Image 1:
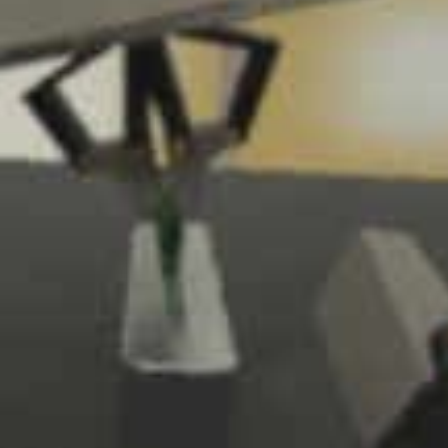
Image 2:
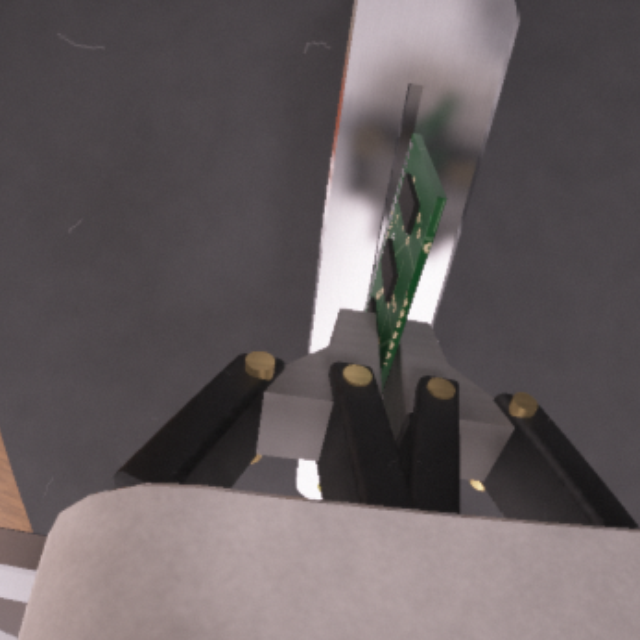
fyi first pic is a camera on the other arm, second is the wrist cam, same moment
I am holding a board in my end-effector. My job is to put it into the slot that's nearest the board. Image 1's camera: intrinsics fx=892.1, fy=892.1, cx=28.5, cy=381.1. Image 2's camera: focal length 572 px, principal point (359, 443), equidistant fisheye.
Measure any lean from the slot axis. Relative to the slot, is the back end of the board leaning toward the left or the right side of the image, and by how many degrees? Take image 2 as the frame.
Toward the right side, 11 degrees

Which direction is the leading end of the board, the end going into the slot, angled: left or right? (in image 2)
left

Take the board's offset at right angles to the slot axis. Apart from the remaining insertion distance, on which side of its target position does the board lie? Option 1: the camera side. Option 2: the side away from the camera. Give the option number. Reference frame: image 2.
2

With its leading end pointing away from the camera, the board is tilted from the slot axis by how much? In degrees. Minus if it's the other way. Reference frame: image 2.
4

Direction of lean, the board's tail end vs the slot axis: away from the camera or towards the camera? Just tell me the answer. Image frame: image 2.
Towards

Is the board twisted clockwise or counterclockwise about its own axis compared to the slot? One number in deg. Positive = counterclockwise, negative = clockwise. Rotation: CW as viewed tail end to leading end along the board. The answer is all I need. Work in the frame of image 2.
-4

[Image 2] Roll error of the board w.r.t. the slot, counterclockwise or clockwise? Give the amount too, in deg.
4° clockwise
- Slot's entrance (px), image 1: (178, 292)
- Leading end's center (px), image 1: (179, 273)
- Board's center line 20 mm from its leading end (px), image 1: (170, 214)
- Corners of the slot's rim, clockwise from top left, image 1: (172, 261), (179, 261), (185, 333), (175, 332)
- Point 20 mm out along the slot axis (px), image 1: (182, 231)
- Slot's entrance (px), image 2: (381, 253)
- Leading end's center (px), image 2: (370, 294)
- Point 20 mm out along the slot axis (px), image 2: (366, 303)
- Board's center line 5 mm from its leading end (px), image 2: (371, 306)
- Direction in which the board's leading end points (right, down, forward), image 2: [-0.03, -0.74, 0.67]
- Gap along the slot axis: 4.1 mm
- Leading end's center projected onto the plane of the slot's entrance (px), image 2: (373, 285)
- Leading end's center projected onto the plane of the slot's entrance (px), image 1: (178, 284)

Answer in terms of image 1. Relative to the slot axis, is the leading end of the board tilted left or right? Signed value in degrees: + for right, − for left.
11

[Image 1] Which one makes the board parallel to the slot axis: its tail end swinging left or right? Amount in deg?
11° right
